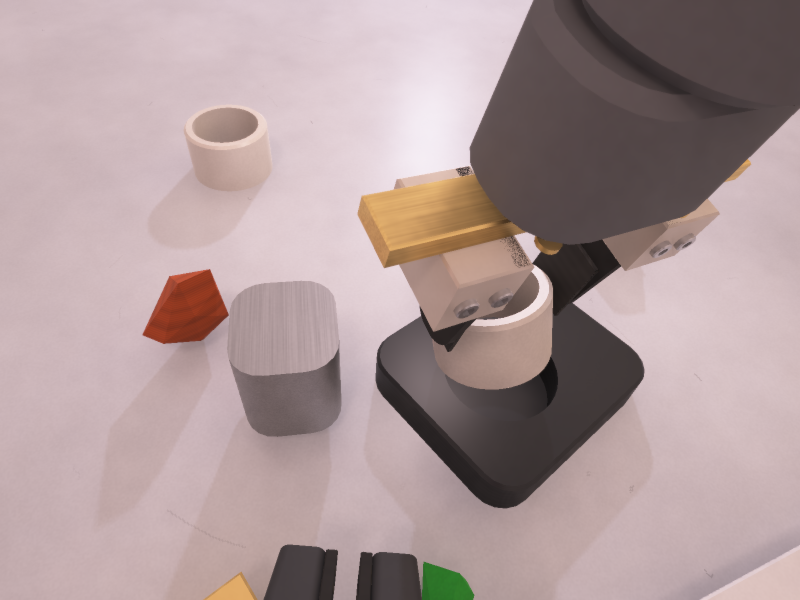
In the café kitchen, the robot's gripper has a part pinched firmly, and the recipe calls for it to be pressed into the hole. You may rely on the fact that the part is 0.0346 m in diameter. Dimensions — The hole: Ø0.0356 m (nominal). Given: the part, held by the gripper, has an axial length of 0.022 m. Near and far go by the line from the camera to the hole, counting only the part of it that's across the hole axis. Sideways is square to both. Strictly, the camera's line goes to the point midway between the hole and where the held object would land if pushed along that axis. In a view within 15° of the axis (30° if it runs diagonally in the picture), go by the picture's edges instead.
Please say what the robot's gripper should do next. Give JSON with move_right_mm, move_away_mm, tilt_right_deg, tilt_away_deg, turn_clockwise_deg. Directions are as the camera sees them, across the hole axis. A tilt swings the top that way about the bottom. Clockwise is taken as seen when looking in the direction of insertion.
{"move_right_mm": 4.8, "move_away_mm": 0.0, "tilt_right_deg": 16, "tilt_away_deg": -7, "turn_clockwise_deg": 0}
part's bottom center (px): [491, 346]
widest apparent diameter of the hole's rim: 117 px
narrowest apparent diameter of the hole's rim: 92 px
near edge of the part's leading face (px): [474, 387]
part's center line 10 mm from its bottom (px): [490, 321]
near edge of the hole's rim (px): [485, 416]
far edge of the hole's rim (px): [514, 328]
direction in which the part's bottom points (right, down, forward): [0.15, 0.79, 0.60]
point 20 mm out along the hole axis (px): [515, 330]
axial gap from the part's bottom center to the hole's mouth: 9.4 mm
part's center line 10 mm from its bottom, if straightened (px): [498, 325]
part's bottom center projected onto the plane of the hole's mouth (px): [486, 364]
